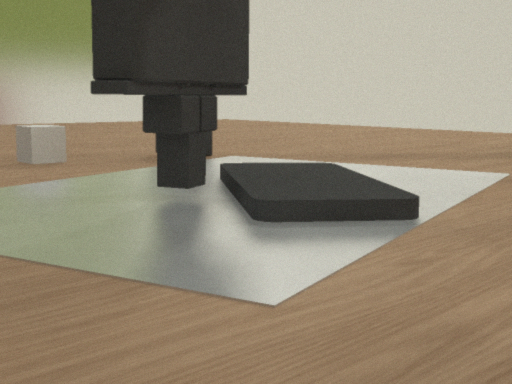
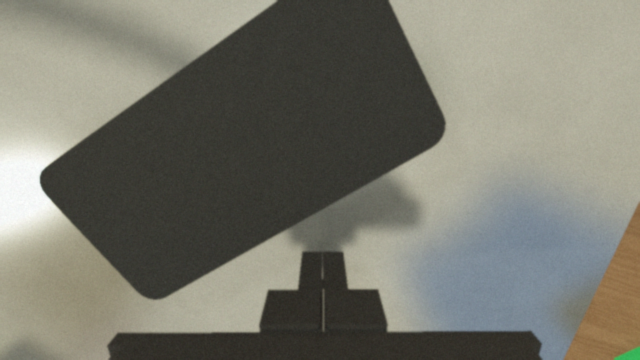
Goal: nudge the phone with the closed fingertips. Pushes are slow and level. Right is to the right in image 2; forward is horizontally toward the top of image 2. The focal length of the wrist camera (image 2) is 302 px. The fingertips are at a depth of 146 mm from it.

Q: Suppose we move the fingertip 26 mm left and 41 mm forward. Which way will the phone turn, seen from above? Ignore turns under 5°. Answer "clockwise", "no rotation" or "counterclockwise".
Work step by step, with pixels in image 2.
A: The push goes from (322, 268) to (263, 187).
In image 2, it goes mostly up.
The center of mass is at (238, 154).
The push's line passes through the center of mass.
Pushing up, through the center of mass, slides it with almost no turn.
Answer: no rotation

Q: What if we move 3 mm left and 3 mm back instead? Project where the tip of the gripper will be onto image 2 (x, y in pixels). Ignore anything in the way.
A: (315, 273)

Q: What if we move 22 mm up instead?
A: (323, 300)
